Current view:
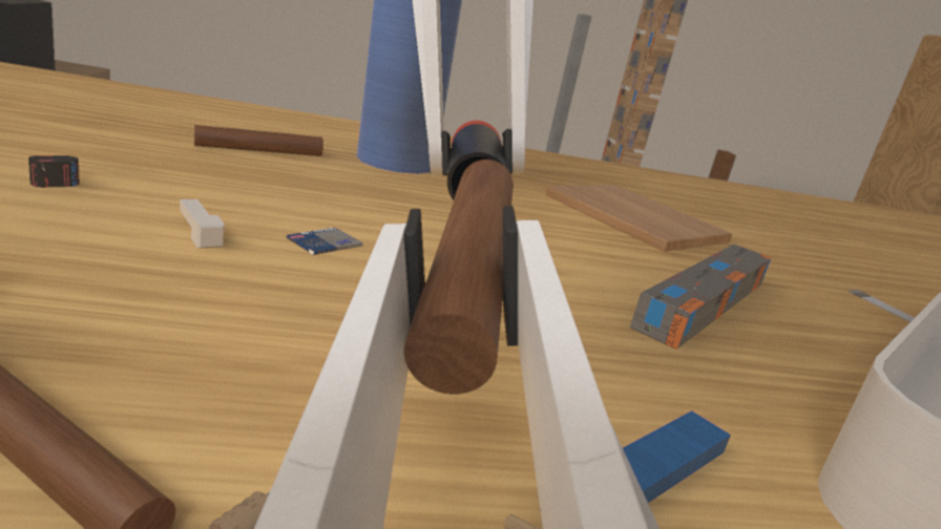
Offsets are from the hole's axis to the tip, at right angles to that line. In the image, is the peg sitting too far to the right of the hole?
Yes

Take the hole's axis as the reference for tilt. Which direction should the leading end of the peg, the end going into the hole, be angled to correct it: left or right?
left

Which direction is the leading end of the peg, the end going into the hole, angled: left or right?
right
